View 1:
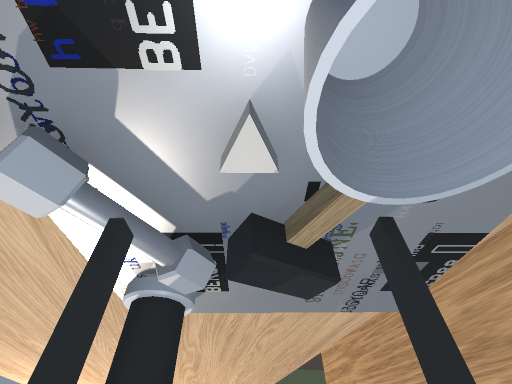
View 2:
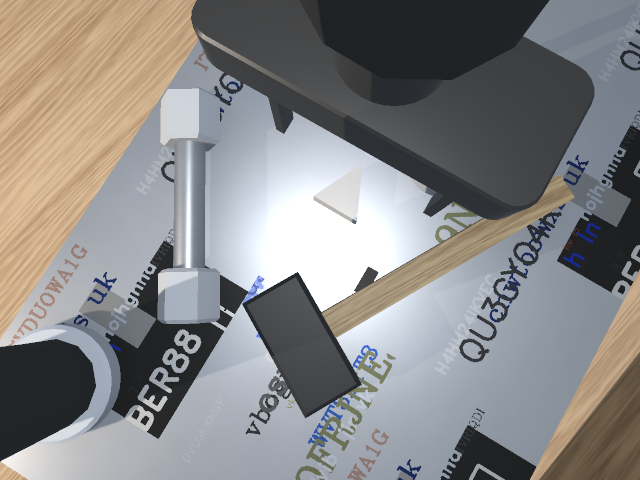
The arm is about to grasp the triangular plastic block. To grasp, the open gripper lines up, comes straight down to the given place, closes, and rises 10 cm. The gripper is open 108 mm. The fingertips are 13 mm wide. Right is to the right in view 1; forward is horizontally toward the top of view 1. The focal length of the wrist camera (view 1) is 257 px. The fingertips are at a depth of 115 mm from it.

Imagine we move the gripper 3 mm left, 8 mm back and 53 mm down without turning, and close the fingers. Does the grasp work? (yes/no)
no

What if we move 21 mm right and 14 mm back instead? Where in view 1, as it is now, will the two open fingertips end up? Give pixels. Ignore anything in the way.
(184, 241) and (406, 240)

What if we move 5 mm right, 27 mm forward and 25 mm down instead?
(140, 141) and (385, 141)
